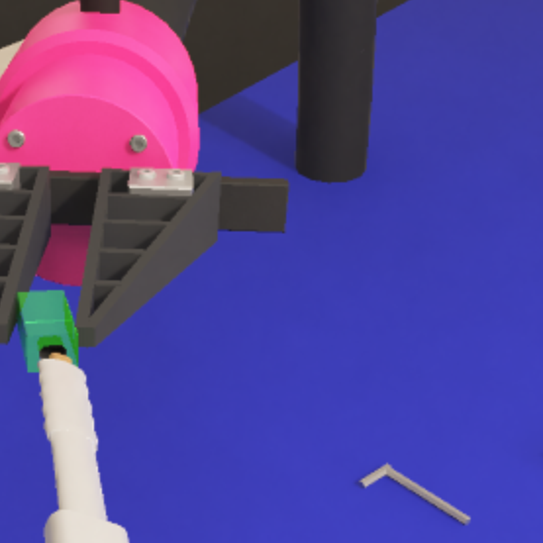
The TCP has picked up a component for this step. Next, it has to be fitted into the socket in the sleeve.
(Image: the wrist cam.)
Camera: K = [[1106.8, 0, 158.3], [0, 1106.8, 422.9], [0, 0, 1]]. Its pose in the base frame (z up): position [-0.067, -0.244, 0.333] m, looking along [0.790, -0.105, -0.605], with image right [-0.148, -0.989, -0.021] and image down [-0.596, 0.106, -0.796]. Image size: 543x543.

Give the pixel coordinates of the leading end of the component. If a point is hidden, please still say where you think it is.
(60, 359)
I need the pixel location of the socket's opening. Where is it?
(52, 353)
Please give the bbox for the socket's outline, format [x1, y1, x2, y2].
[40, 346, 65, 360]
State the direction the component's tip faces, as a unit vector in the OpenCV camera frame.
[-0.14, -0.50, 0.85]
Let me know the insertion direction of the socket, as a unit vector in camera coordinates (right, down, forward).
[-0.21, -0.49, 0.84]
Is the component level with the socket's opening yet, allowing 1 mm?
no
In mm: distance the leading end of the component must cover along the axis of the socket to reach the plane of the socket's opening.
9.8 mm
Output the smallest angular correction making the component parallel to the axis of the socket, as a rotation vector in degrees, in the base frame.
[0, 0, 4]
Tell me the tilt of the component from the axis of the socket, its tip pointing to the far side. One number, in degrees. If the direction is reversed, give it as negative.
1
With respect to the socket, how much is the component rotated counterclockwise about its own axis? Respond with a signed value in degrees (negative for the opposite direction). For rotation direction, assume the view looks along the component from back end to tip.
-24
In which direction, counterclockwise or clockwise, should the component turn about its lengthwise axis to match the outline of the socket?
counterclockwise
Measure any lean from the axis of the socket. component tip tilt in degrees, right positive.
4
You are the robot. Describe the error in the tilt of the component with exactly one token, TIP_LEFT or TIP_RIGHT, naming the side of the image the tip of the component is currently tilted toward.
TIP_RIGHT
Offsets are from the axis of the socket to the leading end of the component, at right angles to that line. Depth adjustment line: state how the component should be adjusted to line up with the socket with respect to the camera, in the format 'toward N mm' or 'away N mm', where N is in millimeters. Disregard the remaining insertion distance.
away 3.2 mm
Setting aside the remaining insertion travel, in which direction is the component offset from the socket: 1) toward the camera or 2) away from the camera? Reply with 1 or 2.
1
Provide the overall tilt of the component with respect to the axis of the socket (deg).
4°
